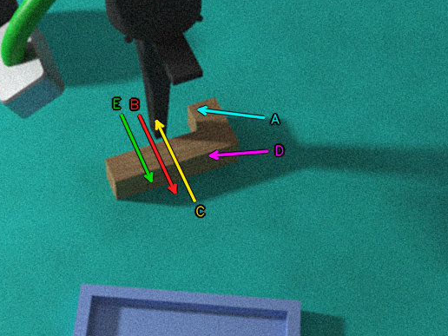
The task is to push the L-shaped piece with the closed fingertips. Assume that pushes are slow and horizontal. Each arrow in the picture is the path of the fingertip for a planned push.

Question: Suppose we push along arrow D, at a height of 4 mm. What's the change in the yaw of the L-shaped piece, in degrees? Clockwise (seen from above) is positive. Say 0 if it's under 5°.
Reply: 0
